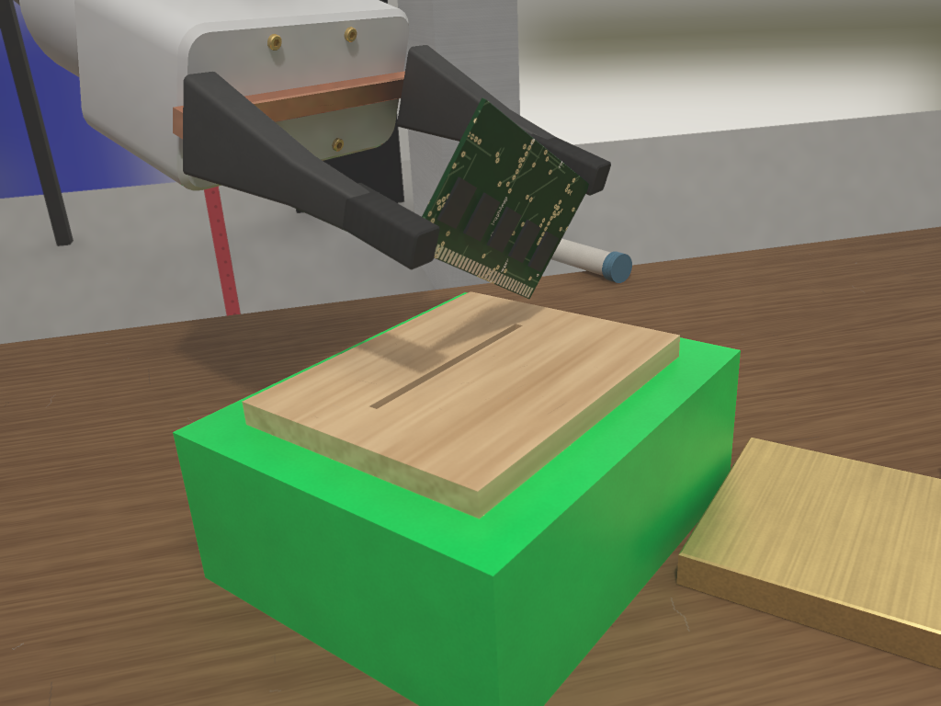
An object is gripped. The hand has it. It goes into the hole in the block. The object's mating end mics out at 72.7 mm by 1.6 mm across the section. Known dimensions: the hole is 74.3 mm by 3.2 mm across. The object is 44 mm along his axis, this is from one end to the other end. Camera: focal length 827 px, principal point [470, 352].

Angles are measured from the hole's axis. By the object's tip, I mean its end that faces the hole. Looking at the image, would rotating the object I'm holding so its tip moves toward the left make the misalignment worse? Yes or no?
Yes

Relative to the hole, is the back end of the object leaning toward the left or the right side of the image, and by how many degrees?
Toward the right side, 31 degrees

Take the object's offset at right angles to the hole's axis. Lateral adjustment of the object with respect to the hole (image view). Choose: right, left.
Left

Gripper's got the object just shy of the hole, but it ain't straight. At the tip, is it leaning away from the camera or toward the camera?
Toward

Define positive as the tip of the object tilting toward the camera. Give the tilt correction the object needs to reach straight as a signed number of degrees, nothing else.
-15
